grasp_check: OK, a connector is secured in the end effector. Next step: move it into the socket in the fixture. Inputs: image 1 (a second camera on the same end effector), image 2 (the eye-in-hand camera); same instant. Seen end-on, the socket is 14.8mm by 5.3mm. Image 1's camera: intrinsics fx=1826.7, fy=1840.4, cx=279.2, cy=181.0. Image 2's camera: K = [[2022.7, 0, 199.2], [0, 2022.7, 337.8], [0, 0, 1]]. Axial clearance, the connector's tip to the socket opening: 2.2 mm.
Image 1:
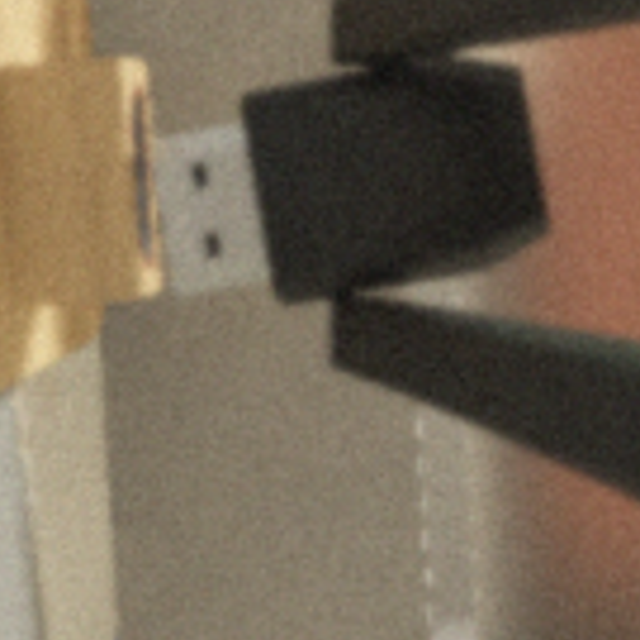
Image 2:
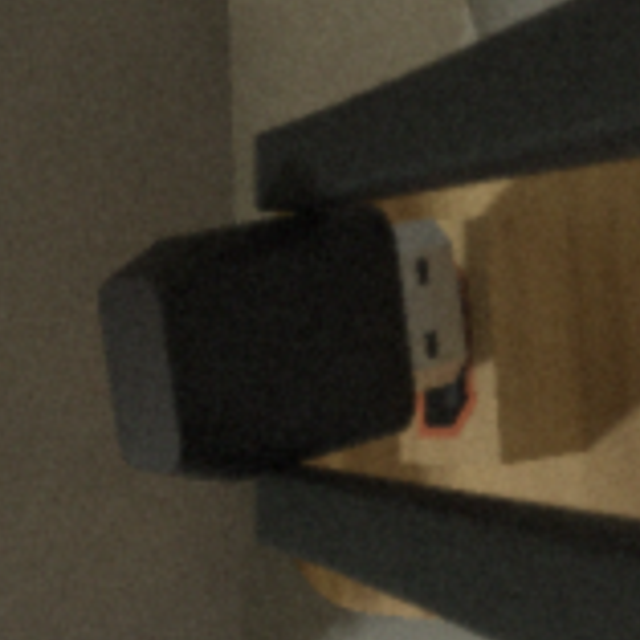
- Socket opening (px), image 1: (141, 177)
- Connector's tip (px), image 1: (163, 218)
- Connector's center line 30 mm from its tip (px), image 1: (497, 156)
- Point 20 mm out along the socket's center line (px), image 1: (362, 162)
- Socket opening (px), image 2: (442, 342)
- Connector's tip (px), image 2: (442, 300)
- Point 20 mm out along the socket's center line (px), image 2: (270, 359)
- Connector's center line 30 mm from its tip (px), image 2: (172, 366)
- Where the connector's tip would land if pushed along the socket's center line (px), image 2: (459, 298)
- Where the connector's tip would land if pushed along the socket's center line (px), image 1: (139, 219)
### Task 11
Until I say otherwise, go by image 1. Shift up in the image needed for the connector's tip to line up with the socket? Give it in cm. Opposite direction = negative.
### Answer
0.4
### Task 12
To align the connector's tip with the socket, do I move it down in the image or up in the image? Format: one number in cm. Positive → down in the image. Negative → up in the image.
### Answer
-0.4
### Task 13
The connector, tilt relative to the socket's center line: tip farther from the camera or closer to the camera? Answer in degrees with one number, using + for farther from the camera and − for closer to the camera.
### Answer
0
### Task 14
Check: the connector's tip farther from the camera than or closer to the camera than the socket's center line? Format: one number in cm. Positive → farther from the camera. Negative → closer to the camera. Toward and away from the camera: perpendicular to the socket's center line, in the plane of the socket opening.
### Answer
-0.2
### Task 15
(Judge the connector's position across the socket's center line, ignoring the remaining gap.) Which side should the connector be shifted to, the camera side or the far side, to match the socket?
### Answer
The far side, 2 mm.
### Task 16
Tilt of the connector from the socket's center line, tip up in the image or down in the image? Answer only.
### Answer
Down
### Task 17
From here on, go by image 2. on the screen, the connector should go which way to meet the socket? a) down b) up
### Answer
a
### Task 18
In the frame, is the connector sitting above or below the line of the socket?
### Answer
Above
